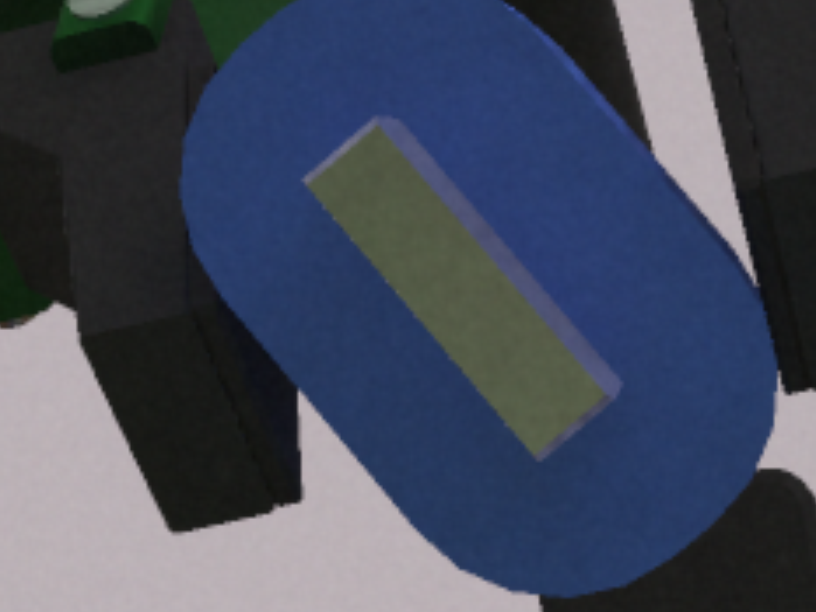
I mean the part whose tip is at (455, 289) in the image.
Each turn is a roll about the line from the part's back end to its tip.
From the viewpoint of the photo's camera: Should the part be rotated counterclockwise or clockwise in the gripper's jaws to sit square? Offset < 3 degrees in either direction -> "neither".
Clockwise
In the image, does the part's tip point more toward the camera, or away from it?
Toward
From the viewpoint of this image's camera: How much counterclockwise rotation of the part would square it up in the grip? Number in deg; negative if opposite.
-27
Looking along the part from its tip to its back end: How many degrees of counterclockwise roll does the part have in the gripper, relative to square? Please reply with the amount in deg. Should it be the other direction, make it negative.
27
